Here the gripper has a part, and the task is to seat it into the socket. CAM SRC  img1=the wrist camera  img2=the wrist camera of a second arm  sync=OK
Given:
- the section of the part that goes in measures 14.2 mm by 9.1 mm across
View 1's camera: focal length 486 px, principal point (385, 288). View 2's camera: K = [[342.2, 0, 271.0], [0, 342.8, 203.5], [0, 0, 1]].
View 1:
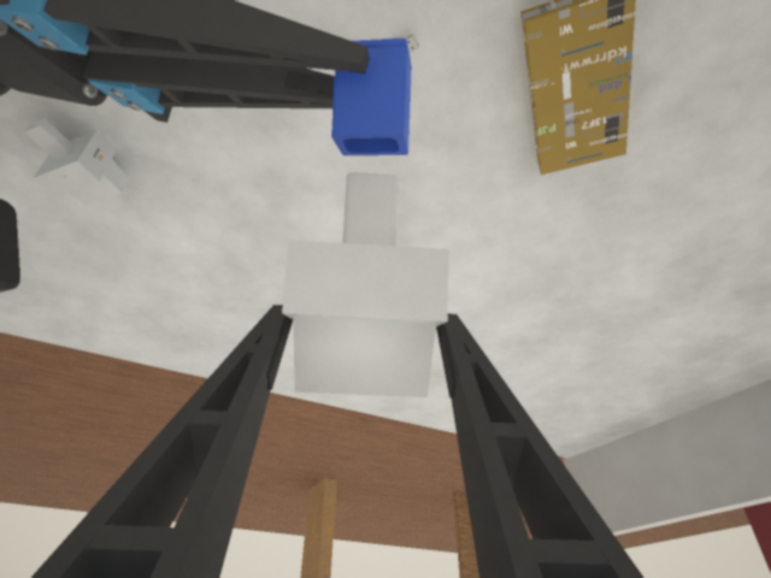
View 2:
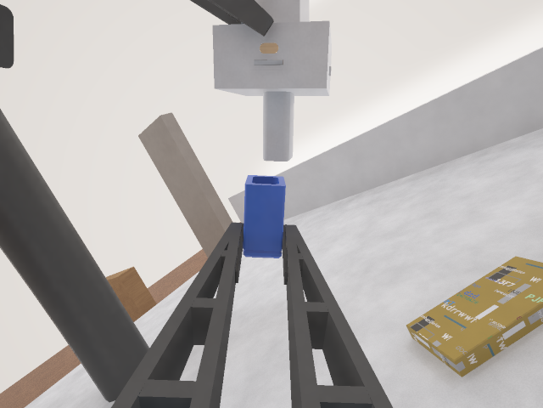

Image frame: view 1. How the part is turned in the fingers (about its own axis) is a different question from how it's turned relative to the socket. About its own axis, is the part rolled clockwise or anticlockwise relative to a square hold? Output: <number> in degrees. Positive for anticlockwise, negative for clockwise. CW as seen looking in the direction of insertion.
0

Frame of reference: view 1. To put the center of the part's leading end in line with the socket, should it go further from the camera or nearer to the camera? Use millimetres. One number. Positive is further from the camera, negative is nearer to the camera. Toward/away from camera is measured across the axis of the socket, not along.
-4.2

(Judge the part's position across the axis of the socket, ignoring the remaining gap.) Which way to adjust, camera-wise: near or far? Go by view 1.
Near.

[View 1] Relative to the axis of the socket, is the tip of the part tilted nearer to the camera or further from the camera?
further

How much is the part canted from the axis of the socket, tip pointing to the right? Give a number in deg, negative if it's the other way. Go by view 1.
0

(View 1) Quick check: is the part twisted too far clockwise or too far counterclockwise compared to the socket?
clockwise

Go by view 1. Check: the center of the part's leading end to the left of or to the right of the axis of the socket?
right

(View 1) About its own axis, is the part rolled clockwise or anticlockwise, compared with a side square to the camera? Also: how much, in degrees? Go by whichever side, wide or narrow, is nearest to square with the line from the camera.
0 degrees
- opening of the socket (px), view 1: (371, 145)
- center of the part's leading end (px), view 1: (372, 179)
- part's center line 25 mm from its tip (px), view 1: (367, 268)
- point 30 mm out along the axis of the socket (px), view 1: (366, 255)
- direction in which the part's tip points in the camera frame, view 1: [0.05, -0.99, 0.15]
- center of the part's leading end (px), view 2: (278, 158)
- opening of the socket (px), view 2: (265, 180)
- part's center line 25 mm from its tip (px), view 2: (279, 84)
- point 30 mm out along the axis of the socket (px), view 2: (269, 93)
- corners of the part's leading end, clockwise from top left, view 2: (262, 160), (269, 156), (292, 157), (287, 161)
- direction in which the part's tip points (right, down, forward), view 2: [-0.01, 0.97, 0.25]
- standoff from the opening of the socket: 7.8 mm
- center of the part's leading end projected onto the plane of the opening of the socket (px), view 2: (277, 180)
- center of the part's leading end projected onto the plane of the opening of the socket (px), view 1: (373, 151)

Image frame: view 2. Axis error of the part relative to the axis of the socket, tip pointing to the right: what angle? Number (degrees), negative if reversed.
2

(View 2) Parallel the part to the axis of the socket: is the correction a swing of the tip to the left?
yes

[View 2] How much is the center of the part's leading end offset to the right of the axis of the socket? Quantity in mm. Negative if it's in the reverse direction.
4.2

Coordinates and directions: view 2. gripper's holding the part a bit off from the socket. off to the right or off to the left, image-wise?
to the right
